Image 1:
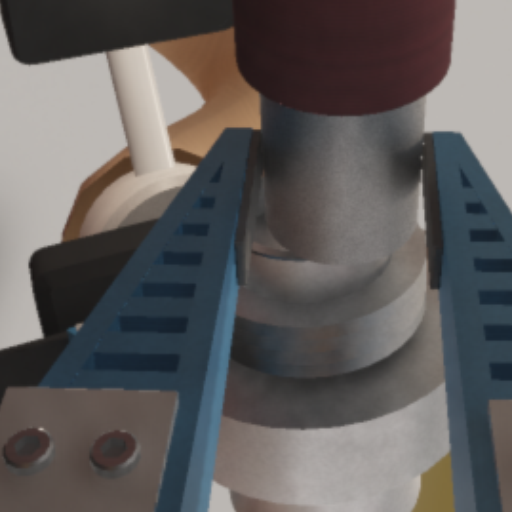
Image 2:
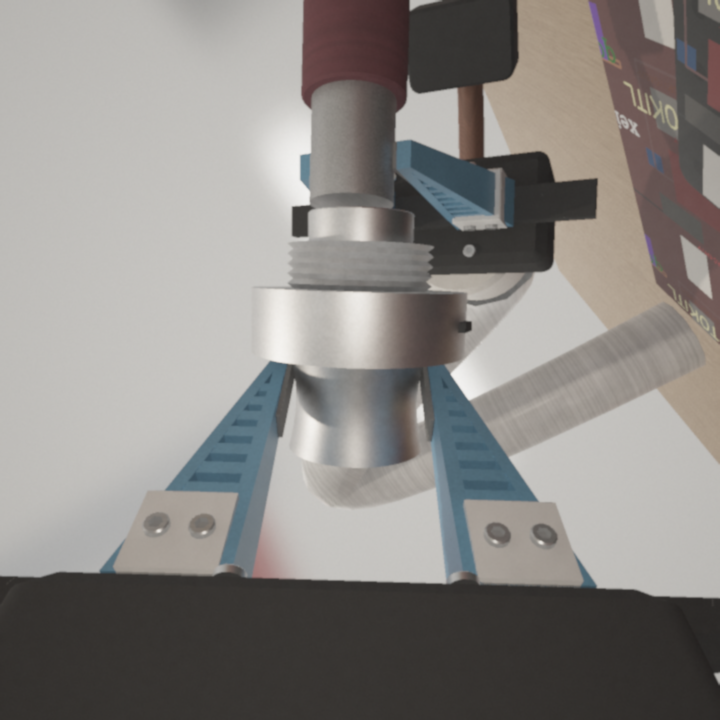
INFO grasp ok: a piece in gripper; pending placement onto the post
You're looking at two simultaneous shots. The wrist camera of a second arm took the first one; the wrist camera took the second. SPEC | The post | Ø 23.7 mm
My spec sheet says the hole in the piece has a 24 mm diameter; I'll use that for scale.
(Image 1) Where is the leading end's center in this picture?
(306, 206)
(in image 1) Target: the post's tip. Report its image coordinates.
(341, 212)
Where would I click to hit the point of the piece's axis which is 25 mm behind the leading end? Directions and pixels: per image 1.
(314, 323)
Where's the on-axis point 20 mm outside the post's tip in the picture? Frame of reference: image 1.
(340, 301)
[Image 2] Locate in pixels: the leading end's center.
(361, 213)
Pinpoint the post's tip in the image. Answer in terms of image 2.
(351, 204)
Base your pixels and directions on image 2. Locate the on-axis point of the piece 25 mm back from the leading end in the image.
(359, 307)
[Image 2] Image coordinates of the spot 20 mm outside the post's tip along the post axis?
(349, 276)
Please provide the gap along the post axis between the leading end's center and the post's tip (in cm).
0.4
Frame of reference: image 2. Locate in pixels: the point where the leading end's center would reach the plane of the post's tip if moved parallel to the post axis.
(361, 197)
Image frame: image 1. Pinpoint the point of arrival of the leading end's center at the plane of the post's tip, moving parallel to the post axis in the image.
(305, 186)
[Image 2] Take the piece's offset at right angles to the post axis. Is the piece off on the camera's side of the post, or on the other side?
the camera's side
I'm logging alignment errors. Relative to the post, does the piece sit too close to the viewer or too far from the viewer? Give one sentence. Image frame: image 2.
It sits too close to the viewer.
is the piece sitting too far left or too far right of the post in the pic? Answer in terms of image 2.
too far right
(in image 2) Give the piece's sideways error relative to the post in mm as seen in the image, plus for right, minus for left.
+3 mm
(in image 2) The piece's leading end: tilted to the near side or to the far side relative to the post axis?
Near side
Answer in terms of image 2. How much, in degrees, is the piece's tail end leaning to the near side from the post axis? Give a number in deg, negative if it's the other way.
-7.0
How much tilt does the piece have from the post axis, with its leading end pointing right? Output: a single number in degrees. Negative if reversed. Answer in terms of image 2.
-0.1
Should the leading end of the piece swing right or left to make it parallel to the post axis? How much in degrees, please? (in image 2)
0.1 deg right
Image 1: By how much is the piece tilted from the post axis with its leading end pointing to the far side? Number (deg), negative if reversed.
6.5
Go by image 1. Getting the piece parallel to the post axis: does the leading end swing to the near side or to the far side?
Near side
